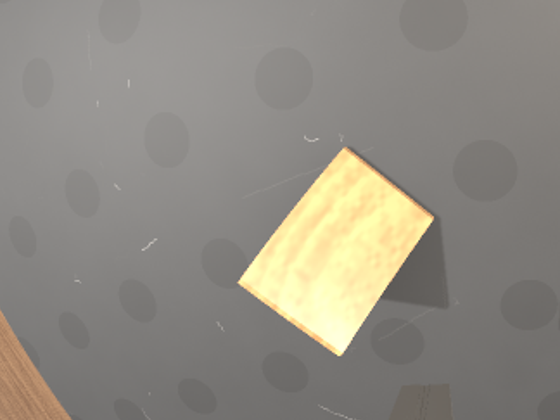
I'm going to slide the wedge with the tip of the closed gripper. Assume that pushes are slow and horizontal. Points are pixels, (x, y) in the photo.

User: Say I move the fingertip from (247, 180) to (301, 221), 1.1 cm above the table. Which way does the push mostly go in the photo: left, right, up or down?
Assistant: right

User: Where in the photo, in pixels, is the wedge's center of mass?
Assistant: (335, 252)

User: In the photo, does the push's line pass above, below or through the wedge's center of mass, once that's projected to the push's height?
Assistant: Through it

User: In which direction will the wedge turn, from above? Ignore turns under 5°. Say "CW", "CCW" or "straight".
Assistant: straight
